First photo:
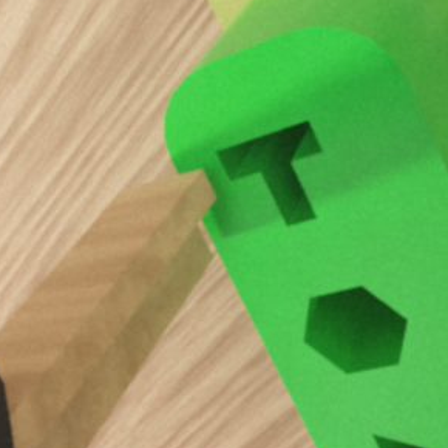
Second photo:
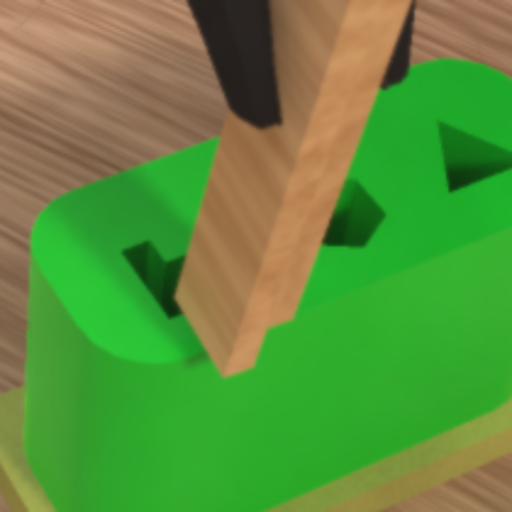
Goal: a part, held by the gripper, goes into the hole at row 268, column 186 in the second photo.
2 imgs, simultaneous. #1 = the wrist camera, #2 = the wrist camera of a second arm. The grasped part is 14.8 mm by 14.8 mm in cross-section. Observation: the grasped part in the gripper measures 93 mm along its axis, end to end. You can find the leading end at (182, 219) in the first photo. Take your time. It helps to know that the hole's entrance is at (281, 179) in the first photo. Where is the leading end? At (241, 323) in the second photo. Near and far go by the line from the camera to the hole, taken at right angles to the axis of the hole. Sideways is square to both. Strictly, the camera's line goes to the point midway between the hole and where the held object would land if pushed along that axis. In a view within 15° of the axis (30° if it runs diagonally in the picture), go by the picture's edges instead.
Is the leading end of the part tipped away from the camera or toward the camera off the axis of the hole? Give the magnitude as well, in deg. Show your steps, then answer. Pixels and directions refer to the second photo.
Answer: If it were straight, the part would be seen about 39° from end-on
It's seen about 35° from end-on
Its back end leans 39 - 35 = 4° toward the camera, so its leading end points away from the camera
So: 4 degrees away

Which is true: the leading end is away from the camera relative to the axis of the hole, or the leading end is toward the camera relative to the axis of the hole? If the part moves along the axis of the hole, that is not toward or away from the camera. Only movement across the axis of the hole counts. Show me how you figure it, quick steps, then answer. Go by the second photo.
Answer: The second photo: leading end at (241, 323), hole at (186, 268)
The first photo: leading end at (182, 219), hole at (281, 179)
Let g be the gap along the axis, d the offset away from the second photo's camera, and s the offset to the right in the second photo
s ≈ 9.4 mm
In the second photo it looks -6.9 mm out along the axis: 0.65 g + 0.76 d - 0.02 s = -6.9
In the first photo it looks -10.8 mm across the axis (right is positive): 0.99 d + 0.16 s = -10.8
Solving: g = 4.2 mm, d = -12.4 mm
So: toward

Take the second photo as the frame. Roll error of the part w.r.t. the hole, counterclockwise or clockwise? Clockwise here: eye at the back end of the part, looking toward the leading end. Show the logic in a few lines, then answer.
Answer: Across its leading end, its midline runs from (217, 284) to (266, 363)
Matched to the hole, that would run from (215, 284) to (267, 362)
So it's rolled about 2° clockwise
So: clockwise
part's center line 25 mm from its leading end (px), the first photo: (112, 312)
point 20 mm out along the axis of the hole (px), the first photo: (249, 243)
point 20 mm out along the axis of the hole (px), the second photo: (197, 181)
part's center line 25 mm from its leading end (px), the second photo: (274, 224)
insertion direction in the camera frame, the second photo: [0.02, 0.75, 0.67]
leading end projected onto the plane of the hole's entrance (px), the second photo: (238, 341)
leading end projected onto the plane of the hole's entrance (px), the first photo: (190, 206)

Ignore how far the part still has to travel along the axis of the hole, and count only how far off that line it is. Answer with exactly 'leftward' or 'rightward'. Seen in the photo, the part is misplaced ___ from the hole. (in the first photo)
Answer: leftward

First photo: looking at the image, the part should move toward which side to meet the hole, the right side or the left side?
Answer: the right side
